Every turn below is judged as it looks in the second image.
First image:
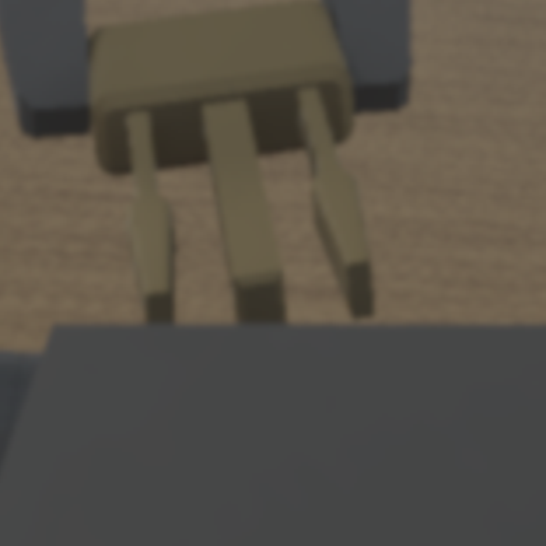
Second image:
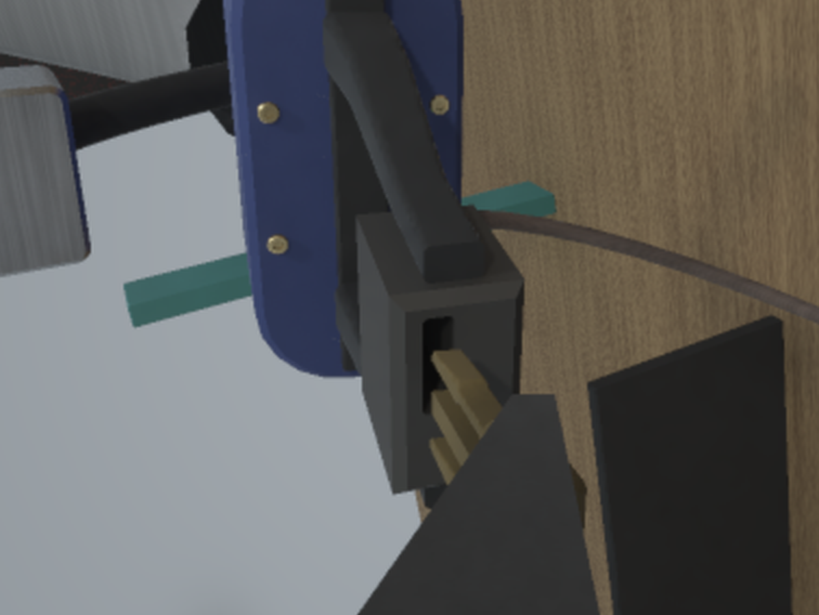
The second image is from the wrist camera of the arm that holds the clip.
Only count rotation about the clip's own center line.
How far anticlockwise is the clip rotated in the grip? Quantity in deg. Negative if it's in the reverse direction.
-4
